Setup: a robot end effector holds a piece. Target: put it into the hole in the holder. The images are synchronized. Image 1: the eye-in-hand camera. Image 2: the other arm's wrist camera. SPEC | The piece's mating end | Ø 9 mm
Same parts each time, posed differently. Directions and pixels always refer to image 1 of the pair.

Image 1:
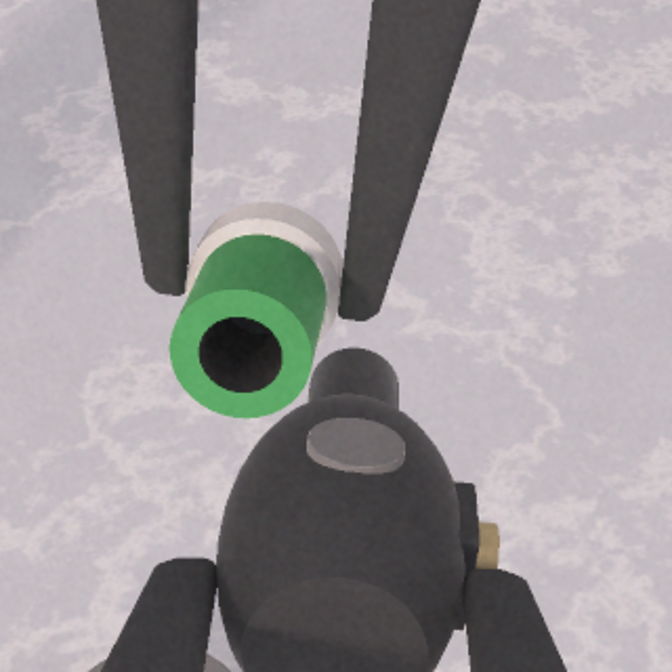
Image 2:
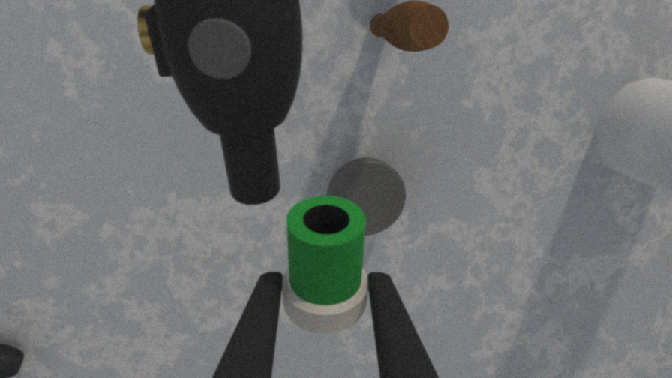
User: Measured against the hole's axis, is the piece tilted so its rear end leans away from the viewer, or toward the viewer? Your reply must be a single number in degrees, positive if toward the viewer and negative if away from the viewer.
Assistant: 1.3

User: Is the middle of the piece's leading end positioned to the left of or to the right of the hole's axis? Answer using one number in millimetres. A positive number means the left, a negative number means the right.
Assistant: -12.4

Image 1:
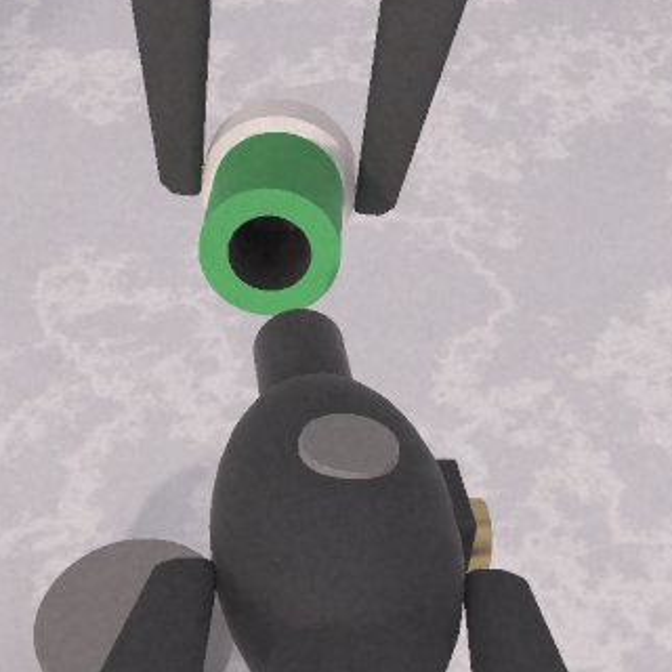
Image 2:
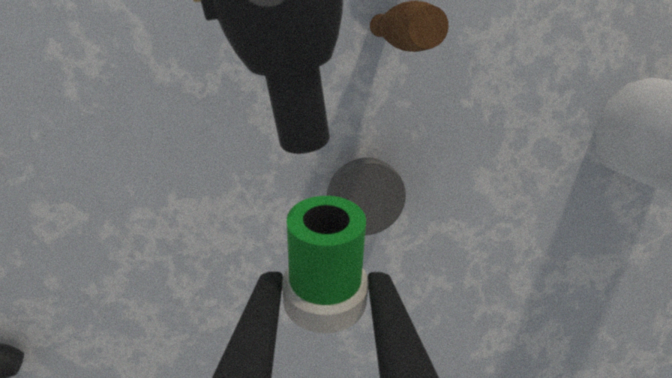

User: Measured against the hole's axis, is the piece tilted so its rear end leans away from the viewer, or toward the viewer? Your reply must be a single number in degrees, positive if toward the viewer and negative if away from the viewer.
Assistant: -1.6

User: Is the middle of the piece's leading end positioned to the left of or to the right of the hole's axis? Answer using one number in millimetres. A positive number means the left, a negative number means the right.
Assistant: -4.0

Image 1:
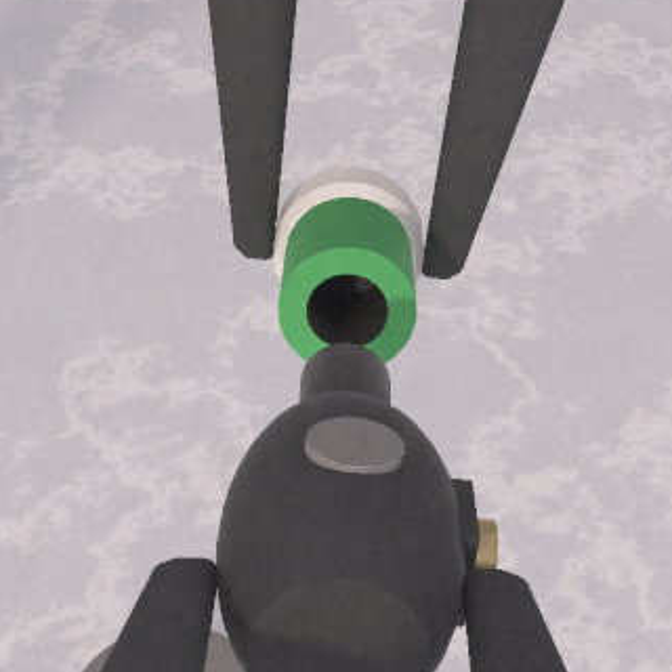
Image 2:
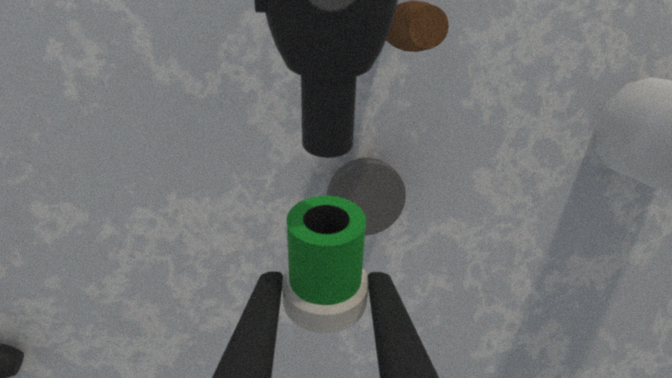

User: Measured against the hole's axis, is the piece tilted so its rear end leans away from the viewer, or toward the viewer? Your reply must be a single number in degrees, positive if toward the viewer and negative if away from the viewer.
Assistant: 0.0

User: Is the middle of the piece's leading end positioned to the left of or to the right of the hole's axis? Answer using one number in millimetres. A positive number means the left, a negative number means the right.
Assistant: 0.0

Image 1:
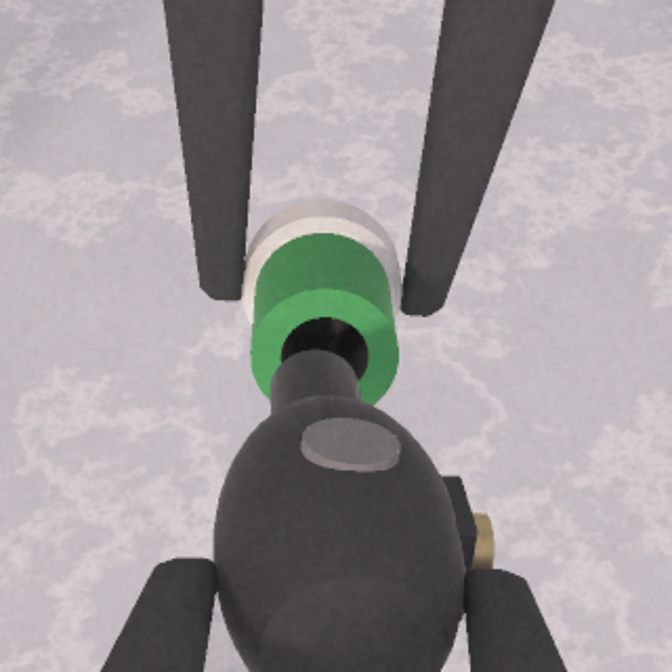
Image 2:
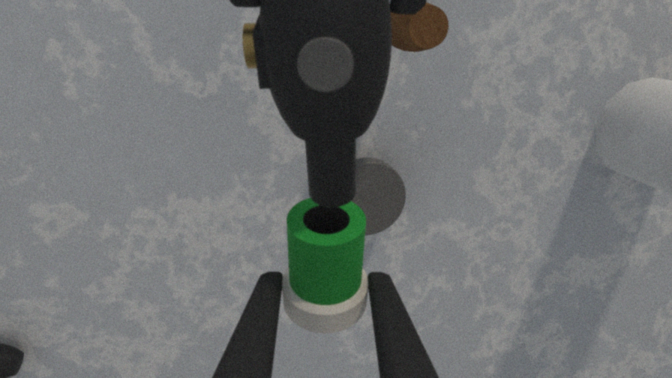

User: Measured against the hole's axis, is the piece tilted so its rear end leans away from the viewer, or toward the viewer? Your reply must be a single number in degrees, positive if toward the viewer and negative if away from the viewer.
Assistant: 0.7

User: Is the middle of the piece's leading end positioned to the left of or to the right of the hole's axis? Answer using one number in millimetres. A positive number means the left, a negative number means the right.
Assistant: 1.2
